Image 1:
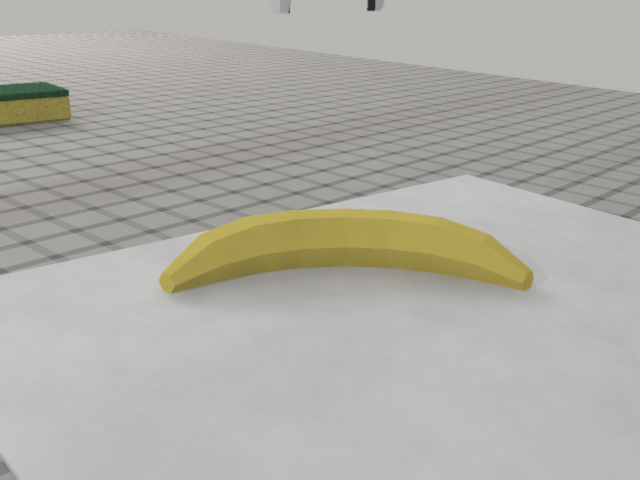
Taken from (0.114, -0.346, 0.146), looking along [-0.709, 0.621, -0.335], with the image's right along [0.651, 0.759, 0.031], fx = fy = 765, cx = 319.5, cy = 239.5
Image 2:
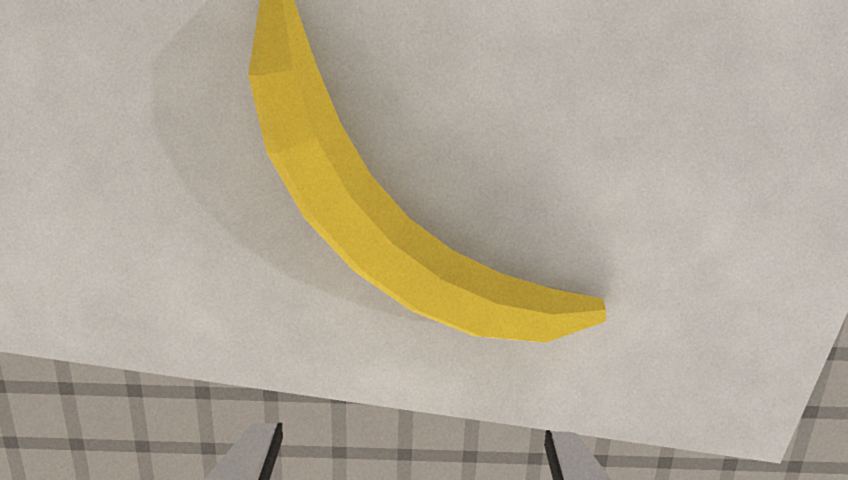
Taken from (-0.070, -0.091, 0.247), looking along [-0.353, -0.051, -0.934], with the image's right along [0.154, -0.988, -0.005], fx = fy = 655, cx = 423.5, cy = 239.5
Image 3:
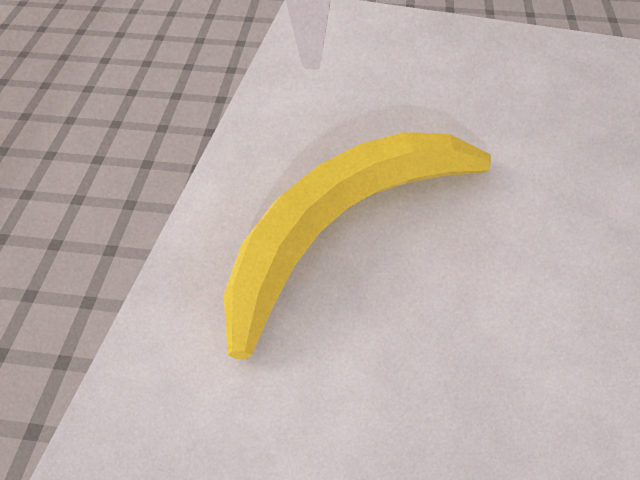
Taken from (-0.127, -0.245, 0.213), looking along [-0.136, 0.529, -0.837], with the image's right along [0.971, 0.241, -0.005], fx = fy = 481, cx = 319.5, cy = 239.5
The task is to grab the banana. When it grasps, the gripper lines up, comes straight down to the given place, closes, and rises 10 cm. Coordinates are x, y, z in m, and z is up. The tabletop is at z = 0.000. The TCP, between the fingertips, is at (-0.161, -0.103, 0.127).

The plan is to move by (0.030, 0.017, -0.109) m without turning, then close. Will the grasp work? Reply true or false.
false

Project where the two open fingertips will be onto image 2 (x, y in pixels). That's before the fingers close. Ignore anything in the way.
(304, 164) and (465, 169)

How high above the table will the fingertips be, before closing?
0.017 m

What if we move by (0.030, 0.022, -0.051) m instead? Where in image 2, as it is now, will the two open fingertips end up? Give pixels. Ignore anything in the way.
(250, 215) and (460, 221)

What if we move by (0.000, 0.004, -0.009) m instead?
(274, 402) and (521, 409)

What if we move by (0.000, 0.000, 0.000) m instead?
(283, 429) and (544, 436)

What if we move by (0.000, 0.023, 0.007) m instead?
(165, 437) and (443, 445)

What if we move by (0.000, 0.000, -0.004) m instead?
(286, 418) and (541, 425)

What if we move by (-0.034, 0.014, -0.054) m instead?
(266, 405) and (450, 410)

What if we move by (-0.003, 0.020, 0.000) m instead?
(190, 428) and (451, 436)
